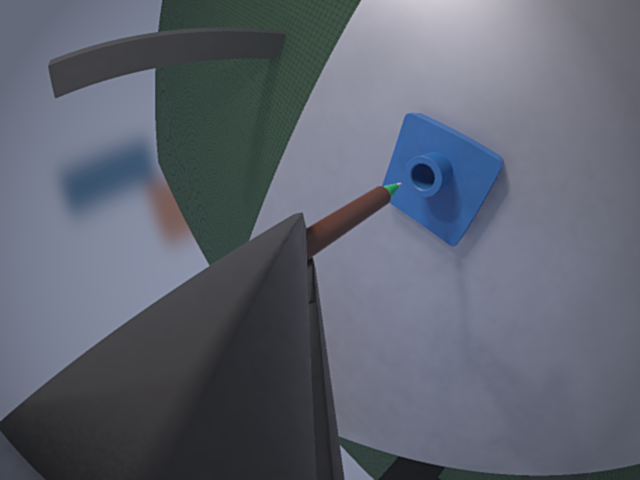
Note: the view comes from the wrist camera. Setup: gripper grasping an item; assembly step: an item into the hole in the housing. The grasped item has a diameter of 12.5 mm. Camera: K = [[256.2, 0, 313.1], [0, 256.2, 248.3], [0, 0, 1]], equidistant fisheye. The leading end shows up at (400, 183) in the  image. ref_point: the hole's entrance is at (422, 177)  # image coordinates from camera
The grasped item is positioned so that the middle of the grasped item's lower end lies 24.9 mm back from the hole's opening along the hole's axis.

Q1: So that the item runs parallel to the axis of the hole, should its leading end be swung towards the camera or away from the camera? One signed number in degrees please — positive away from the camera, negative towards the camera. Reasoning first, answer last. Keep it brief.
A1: If it were straight, the item would be seen about 32° from end-on
It's seen about 34° from end-on
Its back end leans 34 - 32 = 2° away from the camera, so its leading end points towards the camera
Answer: 2
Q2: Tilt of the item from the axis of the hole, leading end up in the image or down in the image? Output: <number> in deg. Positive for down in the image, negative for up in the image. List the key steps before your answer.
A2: Leading end at (400, 183)
50 mm back along its center line: (357, 211)
If it were straight, that would be at (356, 204)
The difference has a component of 6.5 px down in the image
At about 1.86 px/mm, that's 6.5 / 1.86 = 3.5 mm
Its back end leans asin(3.5 / 50) = 4° that way, so its leading end points up in the image
Answer: -4
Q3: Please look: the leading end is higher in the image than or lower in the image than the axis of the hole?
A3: Higher
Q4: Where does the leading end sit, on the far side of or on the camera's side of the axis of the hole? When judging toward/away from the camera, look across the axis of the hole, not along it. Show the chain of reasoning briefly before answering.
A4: Leading end at (400, 183), hole at (422, 177)
Gap along the axis ≈ 24.9 mm
Pushed straight in, it lands at (416, 176)
Its miss has a component of 5.3 px away from the camera
Scale that way ≈ 1.14 px/mm
Offset = 5.3 / 1.14 = 4.6 mm
Answer: Far side
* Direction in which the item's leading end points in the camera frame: [0.70, -0.48, 0.53]
